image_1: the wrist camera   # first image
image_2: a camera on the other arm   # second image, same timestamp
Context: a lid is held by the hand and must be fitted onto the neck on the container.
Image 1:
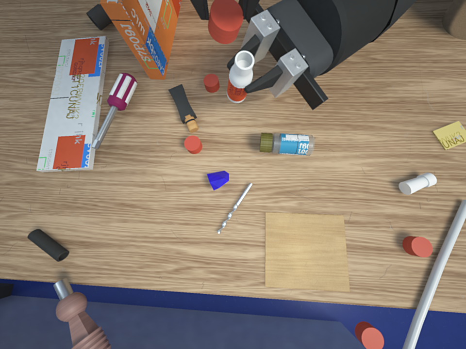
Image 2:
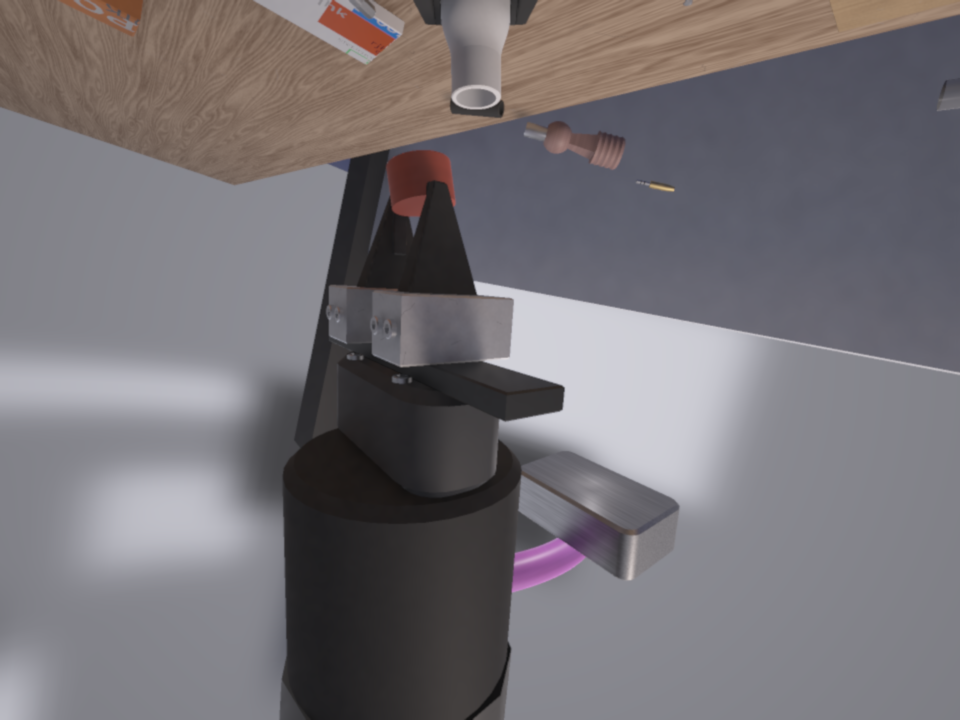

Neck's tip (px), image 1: [244, 59]
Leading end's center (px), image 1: [223, 28]
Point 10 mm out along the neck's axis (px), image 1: [247, 50]
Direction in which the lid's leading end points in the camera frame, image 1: [-0.23, -0.02, 0.97]
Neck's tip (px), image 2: [476, 98]
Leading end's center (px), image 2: [418, 164]
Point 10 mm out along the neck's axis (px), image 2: [476, 137]
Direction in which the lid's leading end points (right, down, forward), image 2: [-0.13, -0.99, -0.05]
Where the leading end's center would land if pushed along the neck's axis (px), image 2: [417, 109]
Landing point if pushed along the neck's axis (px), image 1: [222, 45]
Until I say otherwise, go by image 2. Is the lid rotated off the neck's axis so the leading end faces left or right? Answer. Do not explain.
Left
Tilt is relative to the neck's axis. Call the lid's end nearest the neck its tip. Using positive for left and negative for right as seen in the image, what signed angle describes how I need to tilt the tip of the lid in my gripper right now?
-7°
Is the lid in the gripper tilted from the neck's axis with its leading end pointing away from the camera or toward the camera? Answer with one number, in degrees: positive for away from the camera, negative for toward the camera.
5
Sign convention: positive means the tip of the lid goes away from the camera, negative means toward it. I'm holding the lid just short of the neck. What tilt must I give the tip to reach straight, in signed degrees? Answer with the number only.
-5
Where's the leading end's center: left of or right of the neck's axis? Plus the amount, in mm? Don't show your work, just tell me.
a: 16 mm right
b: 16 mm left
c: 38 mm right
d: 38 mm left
b
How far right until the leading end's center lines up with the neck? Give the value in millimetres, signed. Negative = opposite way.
16
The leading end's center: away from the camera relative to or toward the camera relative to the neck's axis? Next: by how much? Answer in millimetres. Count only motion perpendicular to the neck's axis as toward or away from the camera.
Away, 8 mm
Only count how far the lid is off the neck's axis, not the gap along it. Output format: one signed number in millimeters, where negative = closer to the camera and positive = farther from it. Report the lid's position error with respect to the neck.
8
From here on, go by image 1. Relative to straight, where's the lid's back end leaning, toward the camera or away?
It's leaning toward the camera.
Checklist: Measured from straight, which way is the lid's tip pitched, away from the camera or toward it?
The tip is pitched 2° away from the camera.
